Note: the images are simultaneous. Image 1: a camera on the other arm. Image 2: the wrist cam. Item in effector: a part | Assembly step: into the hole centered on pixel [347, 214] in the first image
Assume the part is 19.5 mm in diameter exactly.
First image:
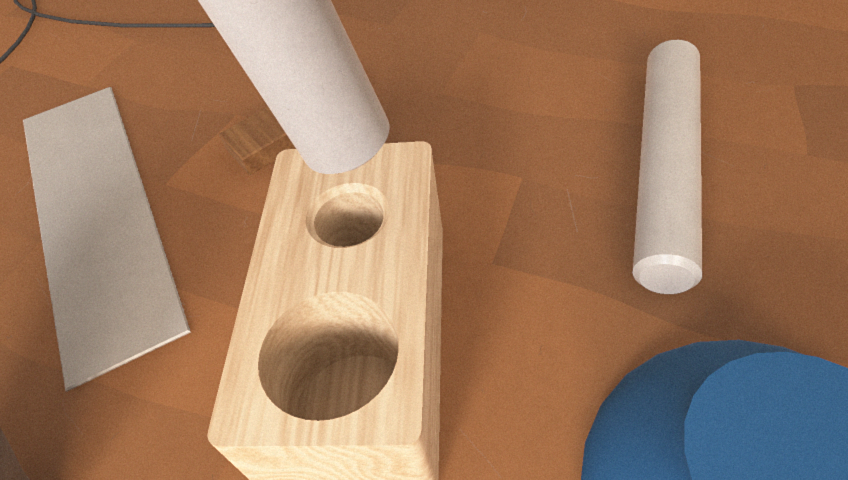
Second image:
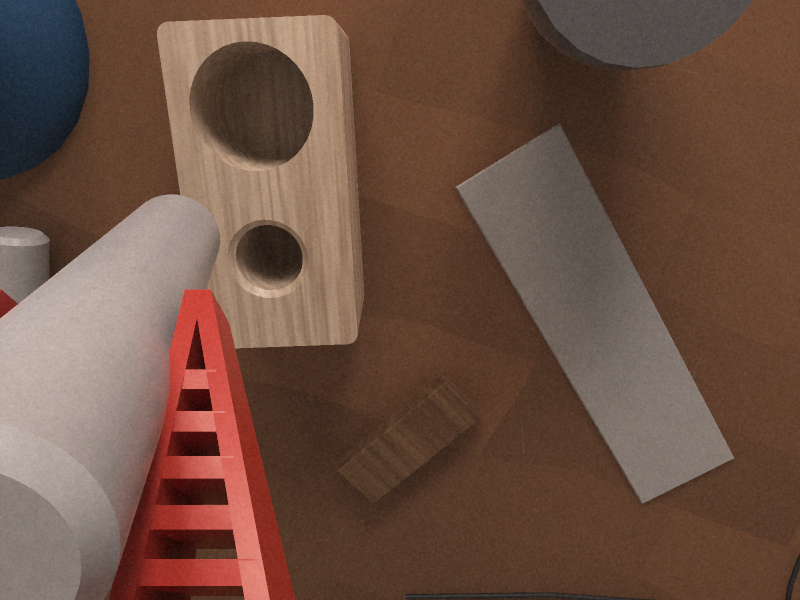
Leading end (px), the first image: [349, 145]
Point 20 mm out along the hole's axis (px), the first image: [331, 164]
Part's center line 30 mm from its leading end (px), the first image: [281, 26]
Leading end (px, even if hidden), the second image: [176, 236]
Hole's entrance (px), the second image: [268, 259]
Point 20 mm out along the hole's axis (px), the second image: [252, 278]
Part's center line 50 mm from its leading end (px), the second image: [131, 301]
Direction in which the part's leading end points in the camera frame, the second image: [-0.20, -0.29, 0.93]
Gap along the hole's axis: 41.1 mm
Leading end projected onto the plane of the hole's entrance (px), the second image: [224, 206]
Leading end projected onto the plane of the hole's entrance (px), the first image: [381, 259]
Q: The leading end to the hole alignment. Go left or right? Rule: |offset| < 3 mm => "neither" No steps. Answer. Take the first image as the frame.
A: Left
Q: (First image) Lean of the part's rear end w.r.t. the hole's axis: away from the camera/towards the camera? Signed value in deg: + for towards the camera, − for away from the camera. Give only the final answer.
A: -4
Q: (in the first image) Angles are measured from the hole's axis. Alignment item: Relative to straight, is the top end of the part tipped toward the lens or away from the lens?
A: The top end is tipped 4° away from the lens.
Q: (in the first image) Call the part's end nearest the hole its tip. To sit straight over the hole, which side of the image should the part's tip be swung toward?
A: Left
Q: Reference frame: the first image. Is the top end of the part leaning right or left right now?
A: Left
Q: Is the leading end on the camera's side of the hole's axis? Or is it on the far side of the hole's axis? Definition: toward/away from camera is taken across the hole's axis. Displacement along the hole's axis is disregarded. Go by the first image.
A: Camera's side
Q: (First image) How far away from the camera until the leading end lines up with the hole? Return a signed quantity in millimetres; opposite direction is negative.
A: +18.8
